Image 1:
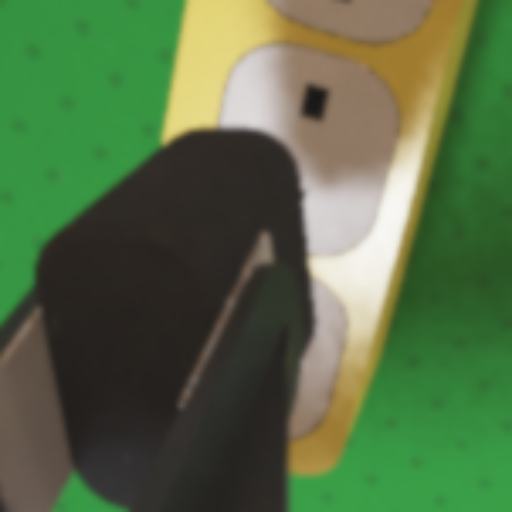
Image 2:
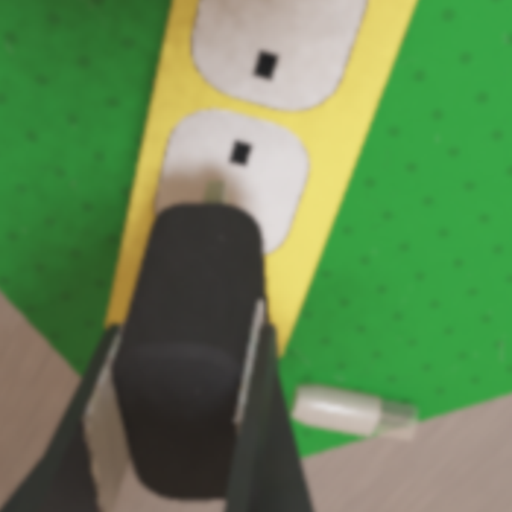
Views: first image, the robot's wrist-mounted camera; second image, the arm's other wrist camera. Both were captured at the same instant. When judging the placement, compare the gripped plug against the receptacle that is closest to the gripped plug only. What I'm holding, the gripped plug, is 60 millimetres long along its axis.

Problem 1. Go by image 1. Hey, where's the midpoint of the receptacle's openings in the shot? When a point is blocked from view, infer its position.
(302, 154)

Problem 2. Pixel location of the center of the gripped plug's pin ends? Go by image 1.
(270, 209)

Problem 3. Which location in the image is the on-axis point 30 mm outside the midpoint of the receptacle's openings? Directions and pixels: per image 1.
(256, 210)

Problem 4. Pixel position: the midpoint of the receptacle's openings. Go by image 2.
(230, 189)

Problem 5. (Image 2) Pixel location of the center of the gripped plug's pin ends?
(222, 230)

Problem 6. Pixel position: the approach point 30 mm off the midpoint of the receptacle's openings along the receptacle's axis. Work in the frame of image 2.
(217, 266)

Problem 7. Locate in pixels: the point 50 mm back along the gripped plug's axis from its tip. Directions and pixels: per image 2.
(193, 394)

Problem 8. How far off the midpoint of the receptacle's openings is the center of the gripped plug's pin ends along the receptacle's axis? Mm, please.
21 mm

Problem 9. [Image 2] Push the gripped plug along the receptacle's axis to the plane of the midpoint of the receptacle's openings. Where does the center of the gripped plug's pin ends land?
(231, 178)

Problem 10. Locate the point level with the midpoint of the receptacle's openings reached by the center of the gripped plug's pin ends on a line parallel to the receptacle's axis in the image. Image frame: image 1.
(301, 169)

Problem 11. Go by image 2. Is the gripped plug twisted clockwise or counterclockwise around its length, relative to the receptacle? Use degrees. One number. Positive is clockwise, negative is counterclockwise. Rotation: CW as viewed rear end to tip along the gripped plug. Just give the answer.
-18

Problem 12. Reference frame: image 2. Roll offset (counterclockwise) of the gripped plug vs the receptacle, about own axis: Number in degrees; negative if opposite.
18

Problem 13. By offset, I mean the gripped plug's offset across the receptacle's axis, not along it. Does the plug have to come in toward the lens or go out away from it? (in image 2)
out

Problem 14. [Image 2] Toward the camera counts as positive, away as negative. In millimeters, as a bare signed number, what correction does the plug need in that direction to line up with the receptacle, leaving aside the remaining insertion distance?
-3

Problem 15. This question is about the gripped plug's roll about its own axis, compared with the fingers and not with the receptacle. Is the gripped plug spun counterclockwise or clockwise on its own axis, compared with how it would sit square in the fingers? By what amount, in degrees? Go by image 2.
0°

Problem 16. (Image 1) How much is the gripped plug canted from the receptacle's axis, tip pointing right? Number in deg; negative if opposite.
0
